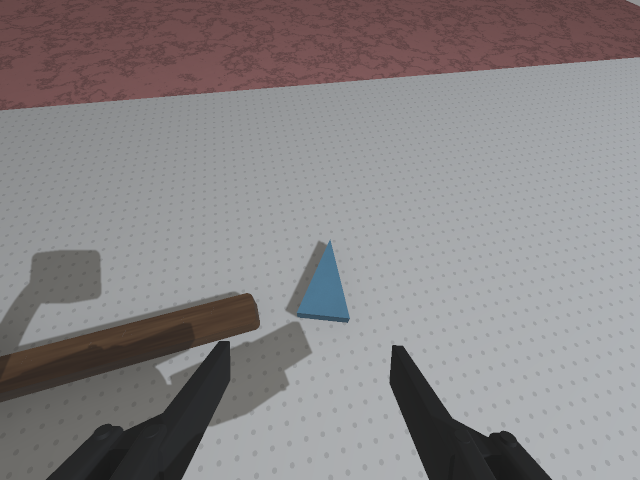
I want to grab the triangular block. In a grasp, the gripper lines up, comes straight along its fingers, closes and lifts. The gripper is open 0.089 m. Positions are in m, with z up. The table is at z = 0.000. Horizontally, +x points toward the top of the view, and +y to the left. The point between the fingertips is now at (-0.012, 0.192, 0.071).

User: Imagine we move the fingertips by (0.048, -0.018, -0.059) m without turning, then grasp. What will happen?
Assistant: It's held firmly, and lifts cleanly.

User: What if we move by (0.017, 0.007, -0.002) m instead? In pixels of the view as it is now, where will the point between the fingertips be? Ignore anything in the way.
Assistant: (299, 332)

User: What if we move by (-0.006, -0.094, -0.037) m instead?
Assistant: (449, 380)

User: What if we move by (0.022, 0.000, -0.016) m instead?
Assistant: (311, 328)

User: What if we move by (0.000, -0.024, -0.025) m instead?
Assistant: (348, 367)

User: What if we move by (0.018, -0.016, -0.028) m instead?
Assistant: (333, 338)

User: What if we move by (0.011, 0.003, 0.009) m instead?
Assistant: (305, 337)
